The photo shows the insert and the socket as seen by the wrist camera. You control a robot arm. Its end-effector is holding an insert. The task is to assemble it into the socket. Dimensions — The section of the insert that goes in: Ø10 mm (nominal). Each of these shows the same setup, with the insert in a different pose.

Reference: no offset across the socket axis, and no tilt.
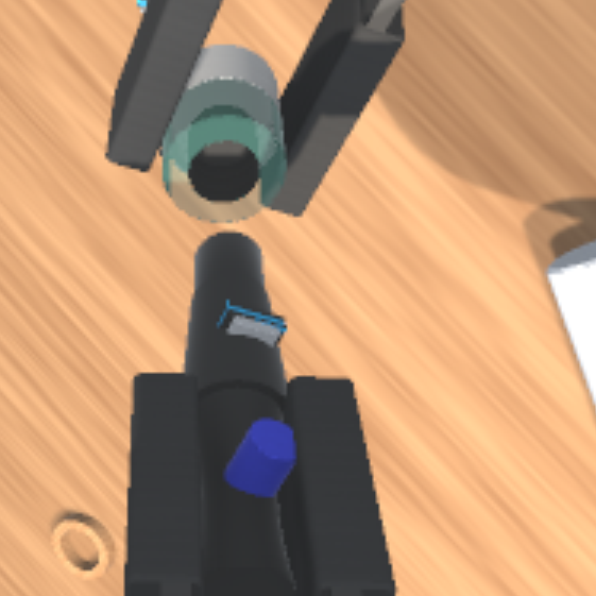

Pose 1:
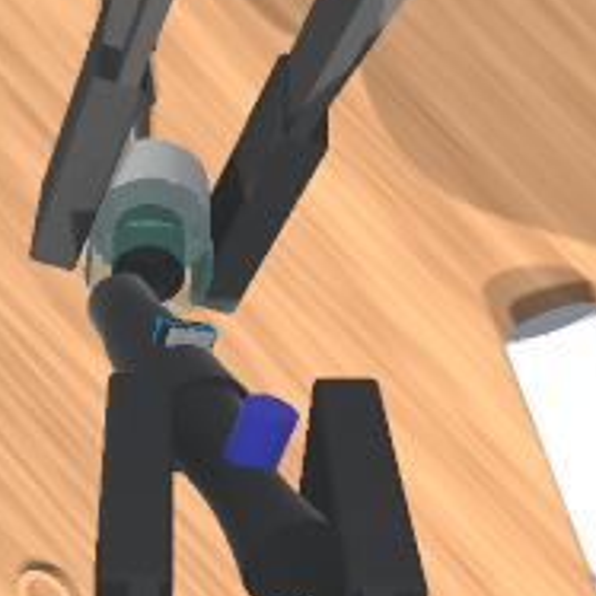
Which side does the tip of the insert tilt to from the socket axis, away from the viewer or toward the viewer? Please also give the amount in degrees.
11° away

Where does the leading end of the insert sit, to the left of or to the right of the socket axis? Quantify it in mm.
4.5 mm left

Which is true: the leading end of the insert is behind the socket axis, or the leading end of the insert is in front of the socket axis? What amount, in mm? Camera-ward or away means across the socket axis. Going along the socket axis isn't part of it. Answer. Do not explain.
0.9 mm in front
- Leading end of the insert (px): (117, 301)
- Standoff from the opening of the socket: 8.0 mm

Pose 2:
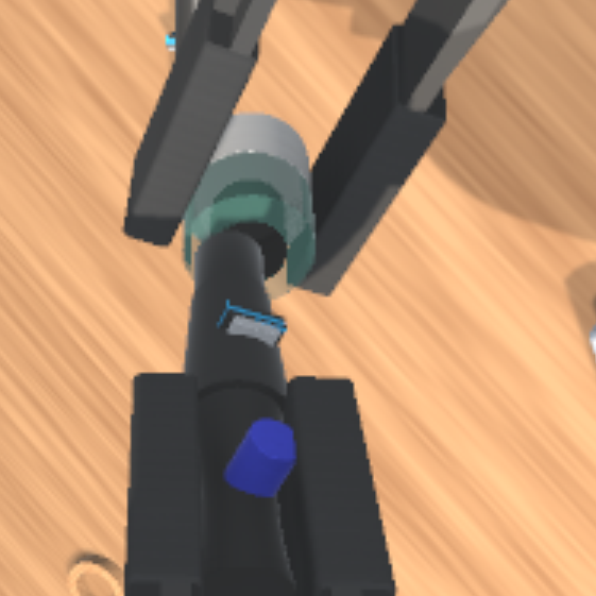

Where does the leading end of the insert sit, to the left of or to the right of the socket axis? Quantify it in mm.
3.0 mm left

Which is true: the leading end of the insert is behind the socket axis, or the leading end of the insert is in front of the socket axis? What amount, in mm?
1.8 mm in front
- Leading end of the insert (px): (227, 258)
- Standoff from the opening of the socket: 3.5 mm

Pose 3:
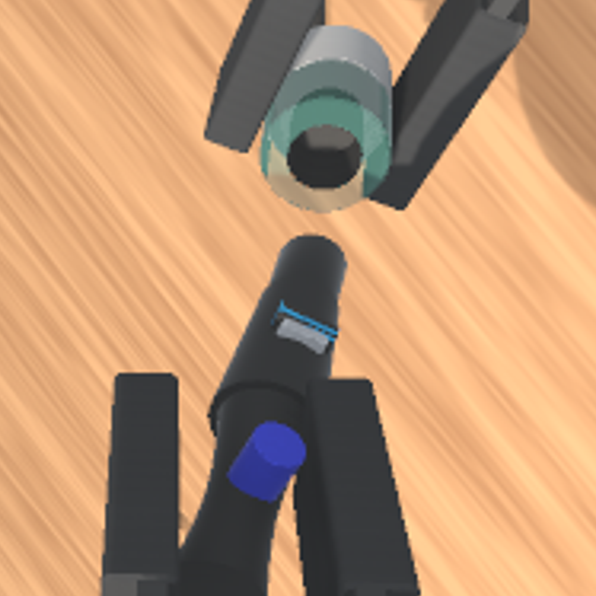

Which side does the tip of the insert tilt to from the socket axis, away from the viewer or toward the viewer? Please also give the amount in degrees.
0°

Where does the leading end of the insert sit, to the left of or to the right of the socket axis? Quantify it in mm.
0.5 mm left

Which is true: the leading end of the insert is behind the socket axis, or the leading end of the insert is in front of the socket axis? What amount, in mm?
5.2 mm behind
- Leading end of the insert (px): (312, 261)
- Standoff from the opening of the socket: 19.6 mm

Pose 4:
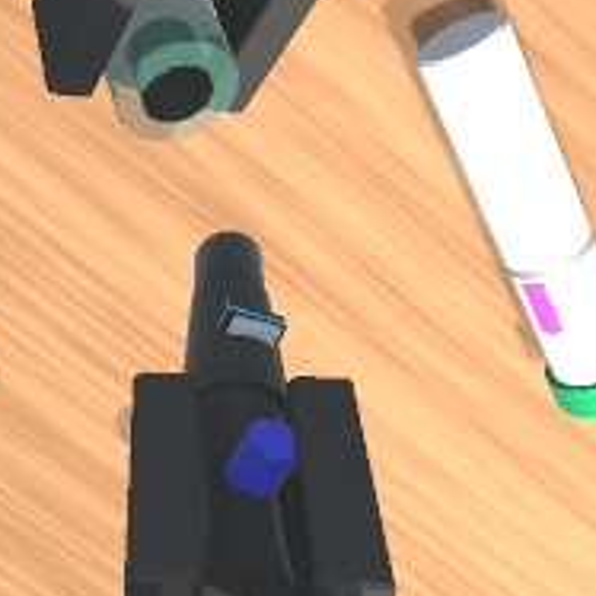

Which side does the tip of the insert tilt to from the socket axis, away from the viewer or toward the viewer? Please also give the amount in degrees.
18° away

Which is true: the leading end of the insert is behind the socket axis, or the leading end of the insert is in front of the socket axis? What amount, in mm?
4.7 mm behind
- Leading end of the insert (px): (227, 258)
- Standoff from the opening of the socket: 29.7 mm

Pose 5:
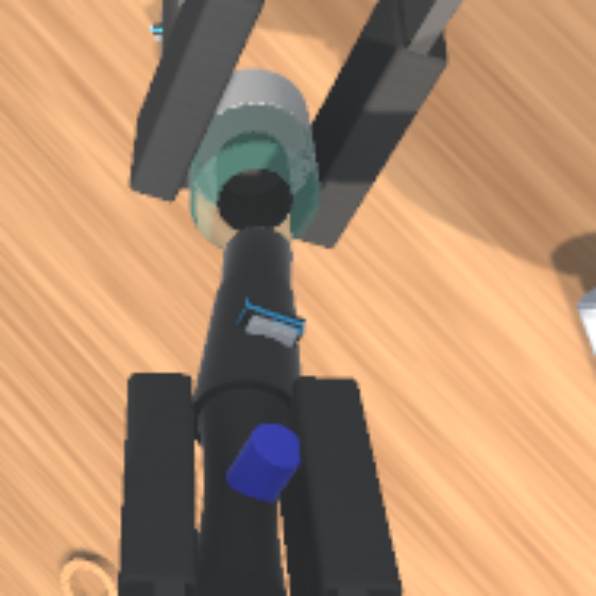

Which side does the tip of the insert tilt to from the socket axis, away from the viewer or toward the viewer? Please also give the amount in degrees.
2° toward

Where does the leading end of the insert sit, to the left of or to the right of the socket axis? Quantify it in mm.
0.1 mm left

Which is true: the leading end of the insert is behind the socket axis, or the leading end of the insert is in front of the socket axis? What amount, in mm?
1.5 mm behind
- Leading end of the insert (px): (258, 253)
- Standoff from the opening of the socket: 11.6 mm

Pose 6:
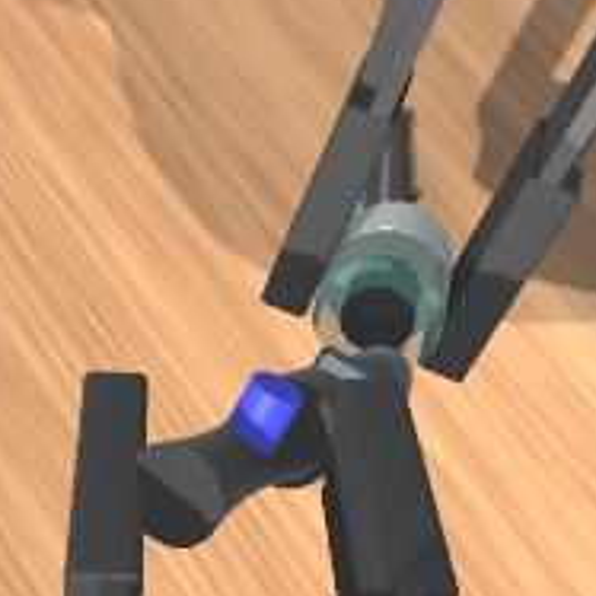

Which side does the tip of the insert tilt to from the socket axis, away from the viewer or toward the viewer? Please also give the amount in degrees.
14° away

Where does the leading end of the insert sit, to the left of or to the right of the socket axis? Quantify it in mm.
2.5 mm right

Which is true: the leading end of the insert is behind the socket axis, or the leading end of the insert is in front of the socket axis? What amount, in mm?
4.8 mm behind
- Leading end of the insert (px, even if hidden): (381, 378)
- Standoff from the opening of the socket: 8.9 mm

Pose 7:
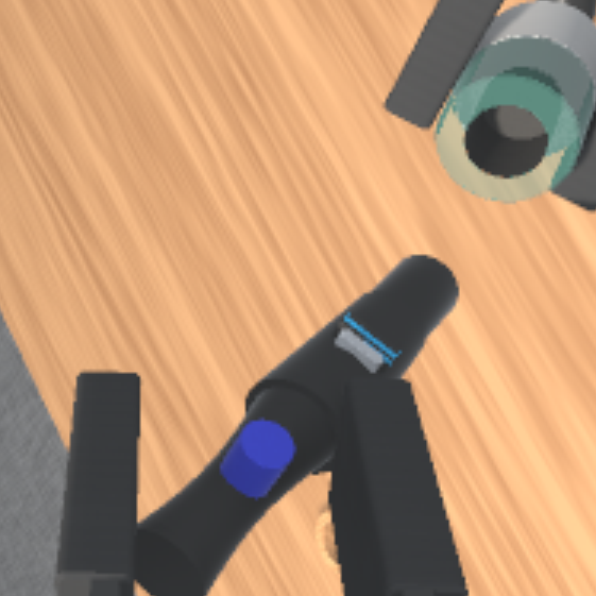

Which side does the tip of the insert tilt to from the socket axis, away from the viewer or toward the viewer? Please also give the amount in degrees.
2° toward

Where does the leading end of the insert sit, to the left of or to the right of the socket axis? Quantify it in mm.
2.2 mm left

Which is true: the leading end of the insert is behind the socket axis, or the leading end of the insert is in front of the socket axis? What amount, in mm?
13.8 mm behind
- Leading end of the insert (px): (427, 284)
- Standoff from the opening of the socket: 18.2 mm
